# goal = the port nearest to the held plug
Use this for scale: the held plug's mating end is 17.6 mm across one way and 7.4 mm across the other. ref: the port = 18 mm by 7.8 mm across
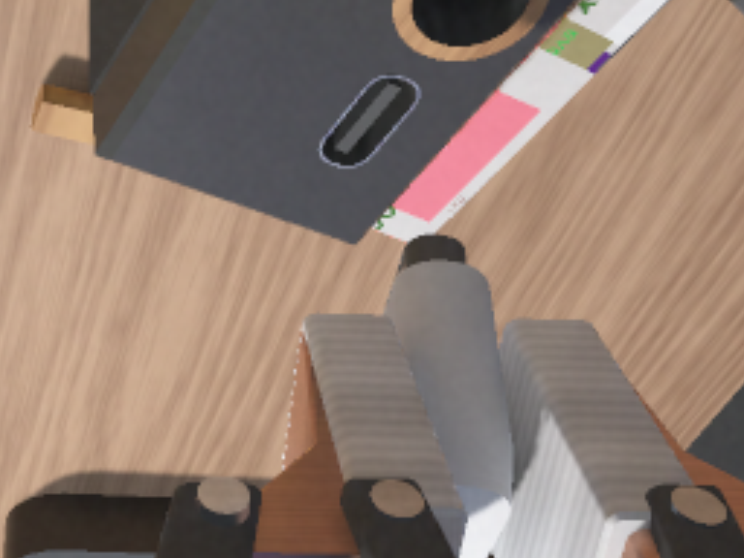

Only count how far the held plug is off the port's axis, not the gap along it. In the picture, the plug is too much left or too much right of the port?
Too much right

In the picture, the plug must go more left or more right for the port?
More left

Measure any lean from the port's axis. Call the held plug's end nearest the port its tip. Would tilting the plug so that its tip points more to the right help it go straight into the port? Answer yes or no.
no

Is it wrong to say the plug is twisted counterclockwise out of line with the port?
No

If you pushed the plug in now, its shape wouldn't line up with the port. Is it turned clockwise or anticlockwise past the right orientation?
It's turned anticlockwise past it.

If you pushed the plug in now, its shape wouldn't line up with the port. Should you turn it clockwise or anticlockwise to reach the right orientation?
Turn it clockwise.
